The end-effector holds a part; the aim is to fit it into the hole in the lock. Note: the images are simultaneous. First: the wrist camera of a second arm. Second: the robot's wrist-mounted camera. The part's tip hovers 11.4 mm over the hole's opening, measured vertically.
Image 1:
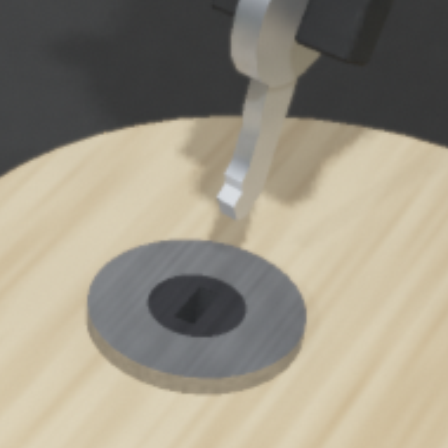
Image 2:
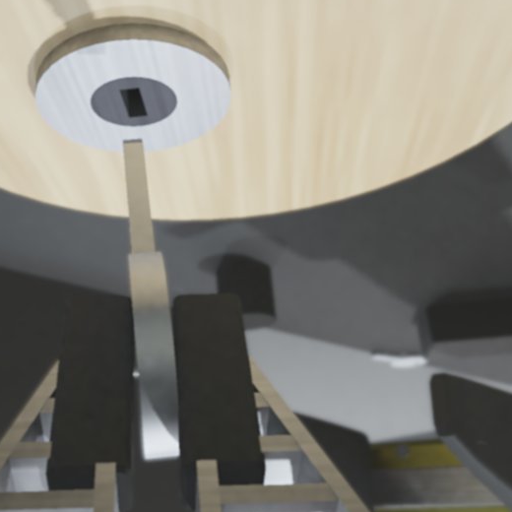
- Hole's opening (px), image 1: x=196, y=305
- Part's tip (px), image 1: x=233, y=214
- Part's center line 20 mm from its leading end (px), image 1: x=274, y=78
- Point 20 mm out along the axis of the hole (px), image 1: x=212, y=182
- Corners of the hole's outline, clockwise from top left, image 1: x=199, y=286, x=219, y=294, x=193, y=324, x=173, y=316
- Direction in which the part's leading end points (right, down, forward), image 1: [-0.19, 0.77, 0.61]
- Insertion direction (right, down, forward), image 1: [-0.04, 0.73, 0.69]
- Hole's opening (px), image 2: x=133, y=102
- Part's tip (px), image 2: x=132, y=144
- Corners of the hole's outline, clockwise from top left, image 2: x=119, y=89, x=139, y=87, x=147, y=115, x=129, y=117
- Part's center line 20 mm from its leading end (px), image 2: x=144, y=268
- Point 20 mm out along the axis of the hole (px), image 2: x=136, y=221
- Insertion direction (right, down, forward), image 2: [-0.04, -0.90, 0.43]
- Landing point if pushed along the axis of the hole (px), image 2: x=131, y=76
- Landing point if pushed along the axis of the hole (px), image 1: x=224, y=281
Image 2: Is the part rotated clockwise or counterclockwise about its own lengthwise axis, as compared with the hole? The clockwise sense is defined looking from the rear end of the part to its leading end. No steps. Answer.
Clockwise
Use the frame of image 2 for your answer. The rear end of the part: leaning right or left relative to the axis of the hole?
Right
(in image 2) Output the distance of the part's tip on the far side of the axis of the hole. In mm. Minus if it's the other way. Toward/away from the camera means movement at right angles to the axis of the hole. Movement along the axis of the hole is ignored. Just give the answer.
-6.7
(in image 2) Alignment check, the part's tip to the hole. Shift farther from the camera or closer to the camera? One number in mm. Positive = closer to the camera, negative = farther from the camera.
-6.7
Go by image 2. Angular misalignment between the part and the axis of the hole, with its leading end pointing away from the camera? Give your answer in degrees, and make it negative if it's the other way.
9.7
